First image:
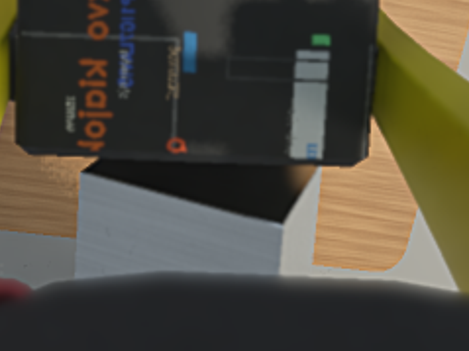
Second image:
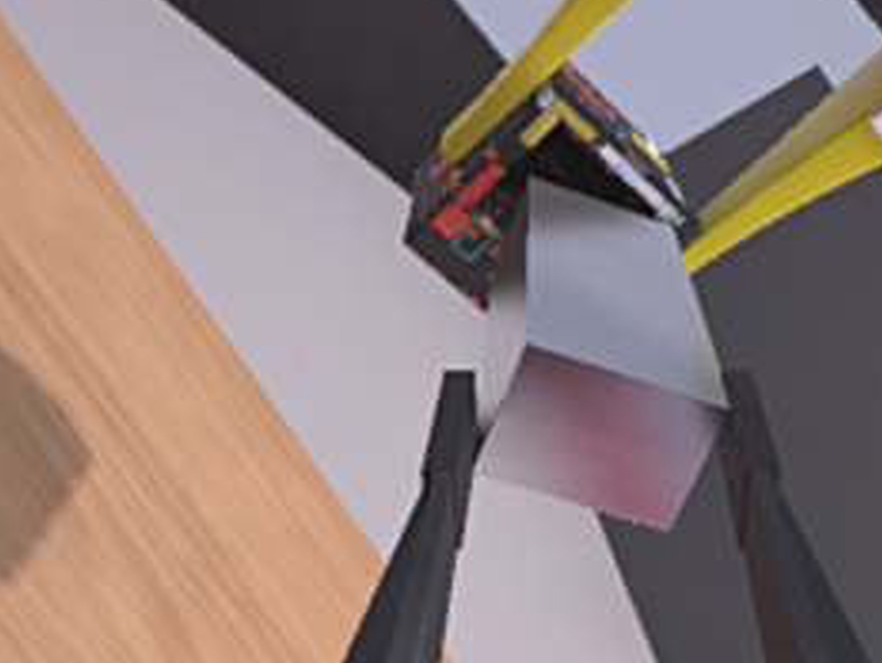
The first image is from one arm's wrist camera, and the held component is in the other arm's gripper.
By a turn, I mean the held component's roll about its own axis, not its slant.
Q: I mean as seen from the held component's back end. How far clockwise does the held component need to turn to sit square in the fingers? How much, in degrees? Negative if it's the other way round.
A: -21
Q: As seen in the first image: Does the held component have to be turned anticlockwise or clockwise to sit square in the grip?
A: clockwise
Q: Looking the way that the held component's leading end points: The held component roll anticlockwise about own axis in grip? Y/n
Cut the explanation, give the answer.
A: no
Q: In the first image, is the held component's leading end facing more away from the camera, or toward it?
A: toward
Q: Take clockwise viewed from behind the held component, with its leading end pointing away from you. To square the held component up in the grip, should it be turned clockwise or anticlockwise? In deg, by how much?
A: anticlockwise, 21°
